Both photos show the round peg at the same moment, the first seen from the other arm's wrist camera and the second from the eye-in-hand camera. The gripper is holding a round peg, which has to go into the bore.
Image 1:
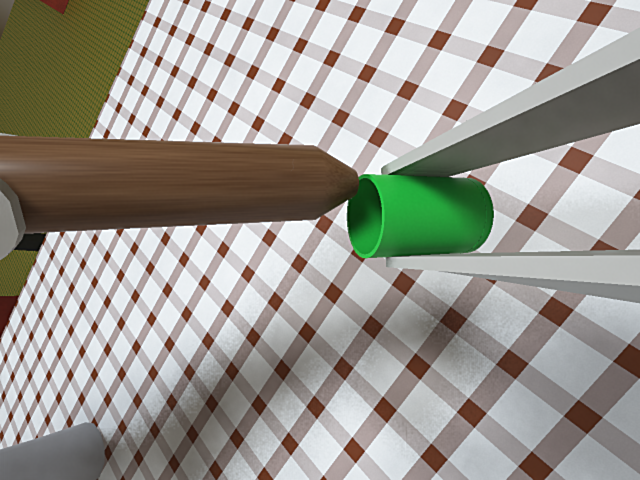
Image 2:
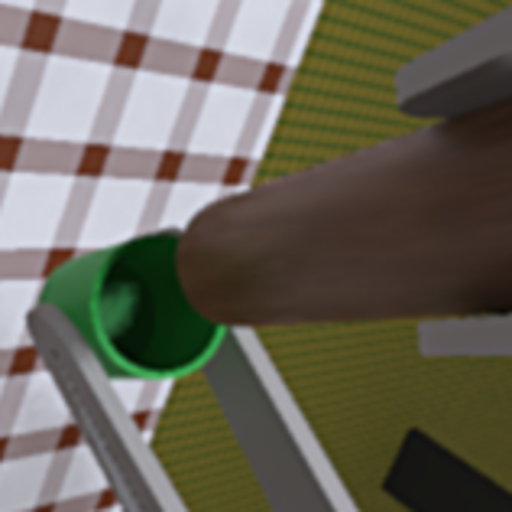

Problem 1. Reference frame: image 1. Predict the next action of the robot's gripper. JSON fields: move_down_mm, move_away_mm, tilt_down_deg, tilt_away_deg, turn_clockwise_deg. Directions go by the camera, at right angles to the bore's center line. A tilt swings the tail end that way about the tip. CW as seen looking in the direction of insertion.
{"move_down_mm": 10.2, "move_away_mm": -3.1, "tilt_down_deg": -2, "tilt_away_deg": 0, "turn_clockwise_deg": 0}
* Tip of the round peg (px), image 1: (352, 183)
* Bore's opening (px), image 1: (363, 216)
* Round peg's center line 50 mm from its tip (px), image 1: (177, 184)
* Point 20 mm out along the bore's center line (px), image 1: (300, 216)
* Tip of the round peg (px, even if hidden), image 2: (209, 267)
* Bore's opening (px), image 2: (161, 305)
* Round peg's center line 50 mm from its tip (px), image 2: (346, 240)
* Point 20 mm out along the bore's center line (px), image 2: (206, 298)
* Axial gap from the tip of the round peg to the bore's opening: 2.3 mm
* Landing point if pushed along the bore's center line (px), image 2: (204, 268)
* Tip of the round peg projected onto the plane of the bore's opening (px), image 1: (359, 183)
